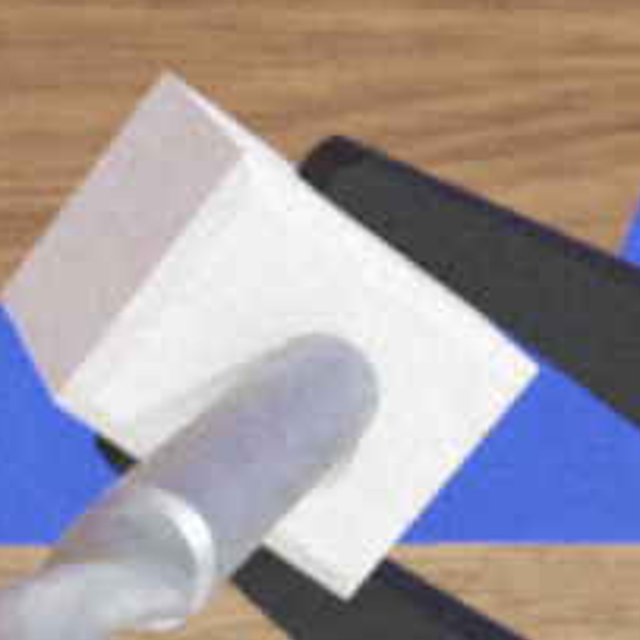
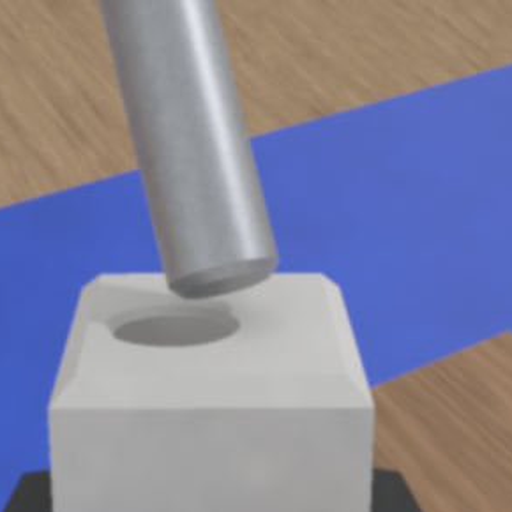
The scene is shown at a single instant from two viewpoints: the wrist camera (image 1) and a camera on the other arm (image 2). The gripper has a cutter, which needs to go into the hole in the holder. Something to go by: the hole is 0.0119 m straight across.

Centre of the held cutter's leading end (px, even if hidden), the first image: [322, 390]
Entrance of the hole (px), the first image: [293, 435]
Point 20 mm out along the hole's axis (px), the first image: [350, 510]
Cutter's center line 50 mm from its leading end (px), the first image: [165, 536]
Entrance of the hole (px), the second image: [172, 325]
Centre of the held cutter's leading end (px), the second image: [226, 286]
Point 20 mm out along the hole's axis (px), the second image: [169, 124]
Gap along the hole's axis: 3.4 mm
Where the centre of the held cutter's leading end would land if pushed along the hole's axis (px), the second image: [226, 318]
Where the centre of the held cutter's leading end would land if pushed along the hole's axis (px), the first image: [313, 378]

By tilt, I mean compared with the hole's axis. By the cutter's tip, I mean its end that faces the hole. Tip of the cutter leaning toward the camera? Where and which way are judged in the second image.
Yes

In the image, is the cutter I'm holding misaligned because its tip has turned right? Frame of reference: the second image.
Yes

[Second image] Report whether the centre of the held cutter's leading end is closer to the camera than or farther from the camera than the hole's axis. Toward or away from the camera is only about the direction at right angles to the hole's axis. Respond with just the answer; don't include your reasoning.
Farther

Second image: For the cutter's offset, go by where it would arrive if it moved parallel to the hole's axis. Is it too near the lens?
No
